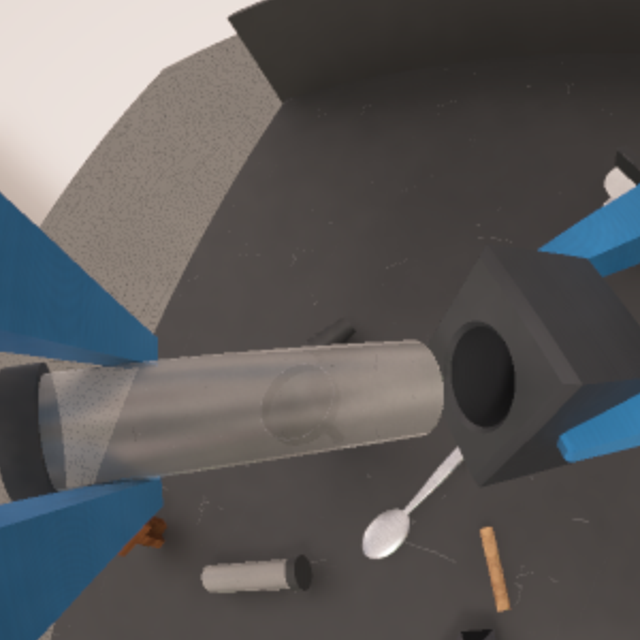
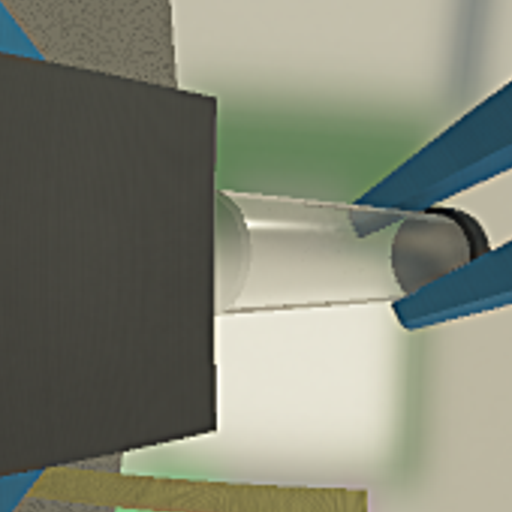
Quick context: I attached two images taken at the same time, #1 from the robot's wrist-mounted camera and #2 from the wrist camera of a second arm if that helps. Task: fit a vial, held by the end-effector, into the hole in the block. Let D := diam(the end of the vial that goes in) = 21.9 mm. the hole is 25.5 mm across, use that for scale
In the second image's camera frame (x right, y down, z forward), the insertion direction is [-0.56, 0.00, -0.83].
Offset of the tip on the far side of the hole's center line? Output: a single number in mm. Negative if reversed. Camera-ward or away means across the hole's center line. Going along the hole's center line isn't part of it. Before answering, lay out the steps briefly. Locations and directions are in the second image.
The second image: tip at [202, 252], hole at [123, 257]
The first image: tip at [419, 387], hole at [476, 377]
Let g be the gap along the axis, d the offset away from the second image's camera, and s the offset downward in the second image
s ≈ -0.9 mm
In the second image it looks 13.8 mm out along the axis: 0.82 g - 0.57 d = 13.8
In the first image it looks 13.3 mm out along the axis: 0.78 g + 0.51 d + 0.36 s = 13.3
Solving: g = 17.2 mm, d = 0.5 mm
Answer: 0.5
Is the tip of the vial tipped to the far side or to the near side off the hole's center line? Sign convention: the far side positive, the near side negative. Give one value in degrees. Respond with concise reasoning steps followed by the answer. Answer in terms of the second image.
Tip at [202, 252]
50 mm back along its center line: [369, 255]
If it were straight, that would be at [369, 255]
The difference has a component of 0.5 px to the far side
At about 3.58 px/mm, that's 0.5 / 3.58 = 0.1 mm
Its tail end leans asin(0.1 / 50) = 0° that way
Answer: 0
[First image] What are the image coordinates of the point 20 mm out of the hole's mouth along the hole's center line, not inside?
[408, 384]
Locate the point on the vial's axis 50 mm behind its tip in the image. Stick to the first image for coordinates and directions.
[197, 413]
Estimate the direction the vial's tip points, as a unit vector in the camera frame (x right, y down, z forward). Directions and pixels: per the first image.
[0.88, -0.12, 0.45]
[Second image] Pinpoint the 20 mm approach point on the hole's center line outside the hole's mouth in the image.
[216, 258]
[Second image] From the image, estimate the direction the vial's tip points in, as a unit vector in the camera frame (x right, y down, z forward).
[-0.56, 0.00, -0.83]
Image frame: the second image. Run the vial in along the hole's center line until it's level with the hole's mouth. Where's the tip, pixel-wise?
[121, 251]
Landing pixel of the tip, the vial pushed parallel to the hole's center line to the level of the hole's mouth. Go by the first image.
[477, 381]
